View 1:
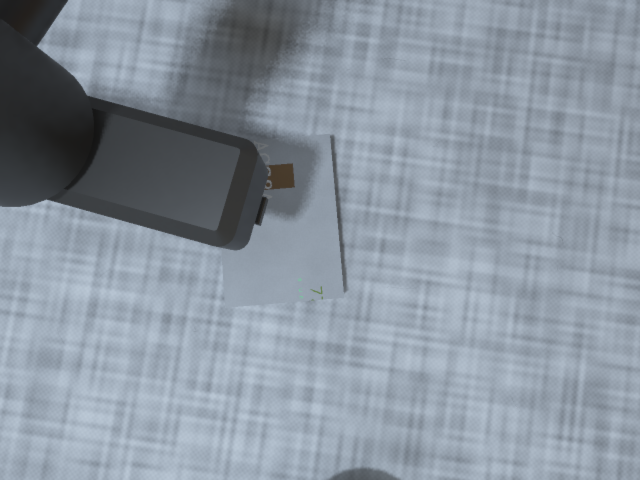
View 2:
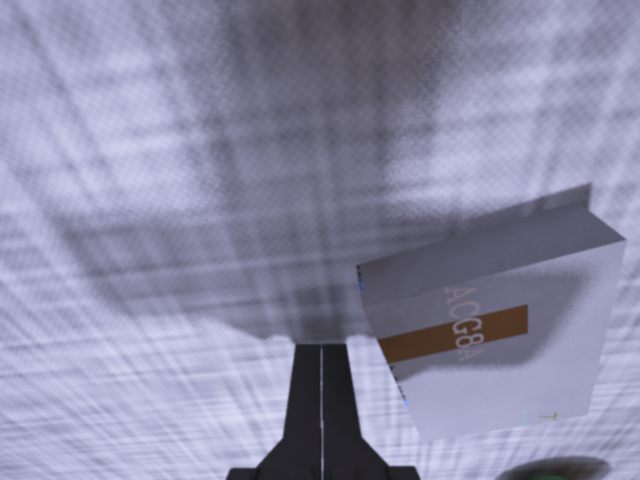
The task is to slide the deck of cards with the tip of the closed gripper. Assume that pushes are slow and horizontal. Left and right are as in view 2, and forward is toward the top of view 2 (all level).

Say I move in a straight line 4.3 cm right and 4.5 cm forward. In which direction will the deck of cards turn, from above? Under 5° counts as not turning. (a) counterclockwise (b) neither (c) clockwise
c

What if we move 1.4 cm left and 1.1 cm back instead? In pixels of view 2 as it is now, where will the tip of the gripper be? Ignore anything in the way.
(284, 375)

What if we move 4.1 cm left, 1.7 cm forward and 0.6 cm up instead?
(197, 344)

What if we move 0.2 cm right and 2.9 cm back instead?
(326, 398)
